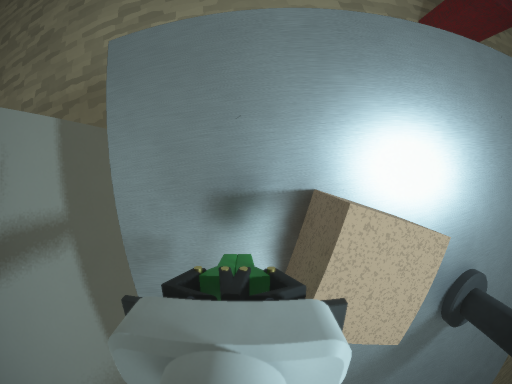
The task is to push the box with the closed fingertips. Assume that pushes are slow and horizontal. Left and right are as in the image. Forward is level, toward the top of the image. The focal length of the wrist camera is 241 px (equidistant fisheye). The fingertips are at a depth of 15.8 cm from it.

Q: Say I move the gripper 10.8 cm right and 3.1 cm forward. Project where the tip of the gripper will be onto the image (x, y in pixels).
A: (387, 221)

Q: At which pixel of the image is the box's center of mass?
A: (359, 266)

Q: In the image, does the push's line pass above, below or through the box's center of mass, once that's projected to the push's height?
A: Above it

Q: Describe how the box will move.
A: It slides, and turns clockwise by about 40° (seen from above).
